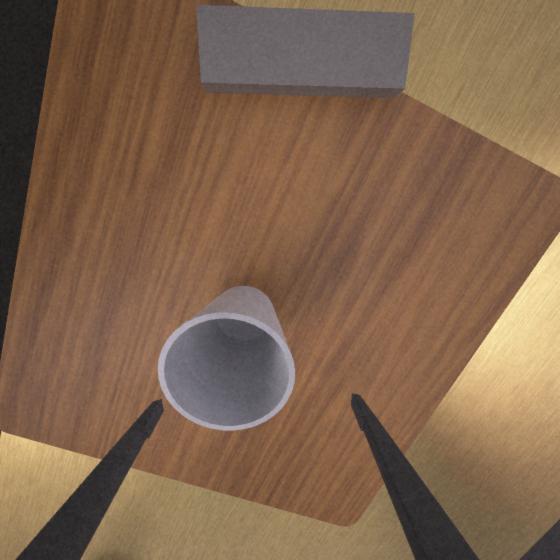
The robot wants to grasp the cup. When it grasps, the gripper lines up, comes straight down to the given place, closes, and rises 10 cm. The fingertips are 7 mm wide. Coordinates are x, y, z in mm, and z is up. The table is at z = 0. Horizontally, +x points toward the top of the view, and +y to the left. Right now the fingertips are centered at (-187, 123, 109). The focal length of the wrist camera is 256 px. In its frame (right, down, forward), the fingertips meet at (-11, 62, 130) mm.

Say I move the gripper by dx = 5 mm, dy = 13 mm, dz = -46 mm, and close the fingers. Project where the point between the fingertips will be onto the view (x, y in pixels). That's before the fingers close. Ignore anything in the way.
(242, 346)

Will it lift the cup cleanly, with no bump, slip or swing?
Yes.

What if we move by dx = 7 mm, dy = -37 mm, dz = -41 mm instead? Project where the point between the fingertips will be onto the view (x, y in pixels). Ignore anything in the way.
(317, 347)

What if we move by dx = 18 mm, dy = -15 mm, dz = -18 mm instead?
(285, 351)

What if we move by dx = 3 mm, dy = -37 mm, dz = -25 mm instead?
(322, 366)

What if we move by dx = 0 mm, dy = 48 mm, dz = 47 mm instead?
(101, 511)

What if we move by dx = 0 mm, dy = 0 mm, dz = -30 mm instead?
(260, 366)

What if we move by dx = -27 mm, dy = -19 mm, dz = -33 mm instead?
(290, 399)

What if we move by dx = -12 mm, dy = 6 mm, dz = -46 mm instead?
(252, 367)

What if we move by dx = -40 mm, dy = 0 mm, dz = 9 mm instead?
(258, 479)
